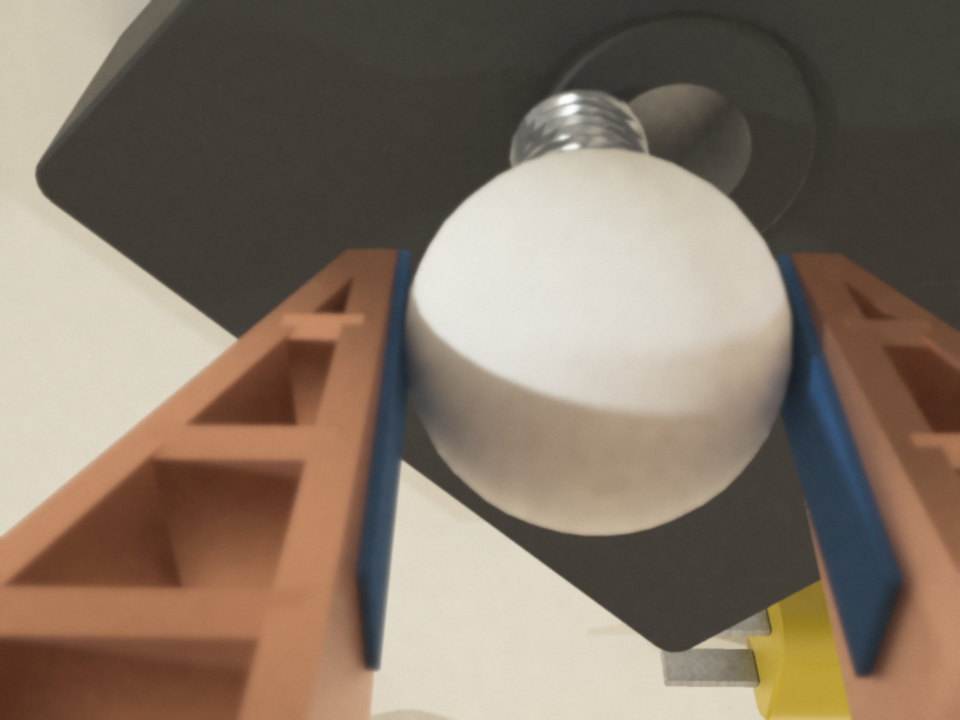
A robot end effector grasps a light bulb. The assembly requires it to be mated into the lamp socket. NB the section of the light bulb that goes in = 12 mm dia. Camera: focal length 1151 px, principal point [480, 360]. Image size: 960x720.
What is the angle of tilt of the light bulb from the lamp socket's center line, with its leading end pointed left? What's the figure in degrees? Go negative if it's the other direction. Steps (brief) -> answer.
Leading end at [579, 149]
30 mm back along its center line: [596, 368]
If it were straight, that would be at [602, 367]
The difference has a component of 5.3 px left
At about 15.18 px/mm, that's 5.3 / 15.18 = 0.3 mm
Its back end leans asin(0.3 / 30) = 1° that way, so its leading end points right
So: -1
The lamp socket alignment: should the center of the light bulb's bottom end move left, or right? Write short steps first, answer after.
Leading end at [579, 149], lamp socket at [675, 154]
Gap along the axis ≈ 3.3 mm
Pushed straight in, it lands at [577, 131]
Its miss has a component of 92.6 px left
Scale that way ≈ 11.34 px/mm
Offset = 92.6 / 11.34 = 8.2 mm
So: right
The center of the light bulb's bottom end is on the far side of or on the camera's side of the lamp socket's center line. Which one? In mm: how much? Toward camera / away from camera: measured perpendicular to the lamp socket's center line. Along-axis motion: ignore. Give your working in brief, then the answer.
Leading end at [579, 149], lamp socket at [675, 154]
Gap along the axis ≈ 3.3 mm
Pushed straight in, it lands at [577, 131]
Its miss has a component of 41.1 px towards the camera
Scale that way ≈ 9.98 px/mm
Offset = 41.1 / 9.98 = 4.1 mm
So: camera's side, 4.1 mm
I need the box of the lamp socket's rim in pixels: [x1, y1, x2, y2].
[599, 84, 751, 218]
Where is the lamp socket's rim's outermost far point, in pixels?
[684, 217]
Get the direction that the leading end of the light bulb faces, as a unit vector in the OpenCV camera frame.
[0.03, -0.62, 0.78]
